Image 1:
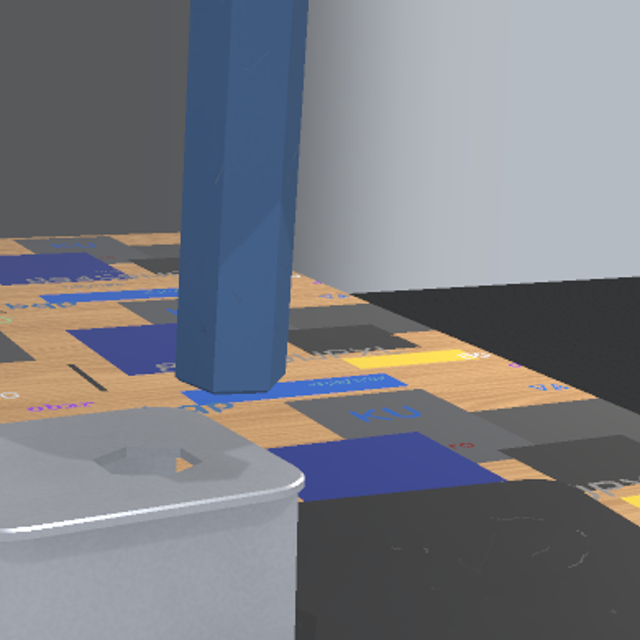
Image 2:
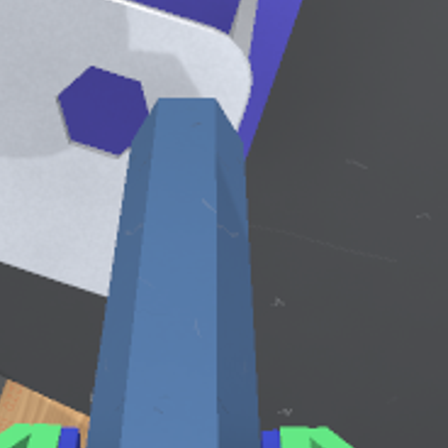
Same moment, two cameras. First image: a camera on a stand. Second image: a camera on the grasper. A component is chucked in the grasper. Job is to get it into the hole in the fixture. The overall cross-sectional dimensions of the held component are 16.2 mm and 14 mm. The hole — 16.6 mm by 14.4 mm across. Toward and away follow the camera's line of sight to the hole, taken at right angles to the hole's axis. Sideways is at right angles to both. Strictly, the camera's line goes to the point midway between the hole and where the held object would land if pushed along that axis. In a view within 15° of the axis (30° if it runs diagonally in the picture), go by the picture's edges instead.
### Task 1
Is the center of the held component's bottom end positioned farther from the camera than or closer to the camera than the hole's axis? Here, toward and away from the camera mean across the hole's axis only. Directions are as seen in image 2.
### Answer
closer

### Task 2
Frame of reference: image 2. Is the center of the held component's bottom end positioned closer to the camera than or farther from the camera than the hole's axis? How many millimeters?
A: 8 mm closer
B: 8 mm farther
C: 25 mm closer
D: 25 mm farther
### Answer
A

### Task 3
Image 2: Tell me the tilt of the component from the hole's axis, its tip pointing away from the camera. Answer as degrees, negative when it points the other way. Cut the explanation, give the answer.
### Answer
0.0

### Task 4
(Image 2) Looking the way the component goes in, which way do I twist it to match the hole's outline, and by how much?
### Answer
Clockwise, 16.7°

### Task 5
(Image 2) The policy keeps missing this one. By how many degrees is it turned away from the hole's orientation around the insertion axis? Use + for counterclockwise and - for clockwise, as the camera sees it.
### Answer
16.7°

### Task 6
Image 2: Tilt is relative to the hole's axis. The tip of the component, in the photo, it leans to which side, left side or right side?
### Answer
left

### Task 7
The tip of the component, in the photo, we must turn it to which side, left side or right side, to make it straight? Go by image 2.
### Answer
right
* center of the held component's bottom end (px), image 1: (230, 379)
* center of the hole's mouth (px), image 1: (147, 460)
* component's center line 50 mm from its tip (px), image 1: (248, 32)
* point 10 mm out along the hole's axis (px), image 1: (147, 396)
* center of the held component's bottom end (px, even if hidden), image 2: (187, 140)
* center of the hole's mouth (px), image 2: (104, 113)
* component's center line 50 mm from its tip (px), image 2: (177, 351)
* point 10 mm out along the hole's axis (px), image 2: (92, 139)
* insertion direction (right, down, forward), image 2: [0.07, -0.35, 0.93]
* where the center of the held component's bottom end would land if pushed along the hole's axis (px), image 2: (197, 101)
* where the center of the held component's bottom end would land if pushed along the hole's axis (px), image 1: (229, 478)

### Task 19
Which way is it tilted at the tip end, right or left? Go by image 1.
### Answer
left

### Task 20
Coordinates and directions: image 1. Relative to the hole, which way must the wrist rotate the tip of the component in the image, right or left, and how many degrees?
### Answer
Right, 1.9 degrees
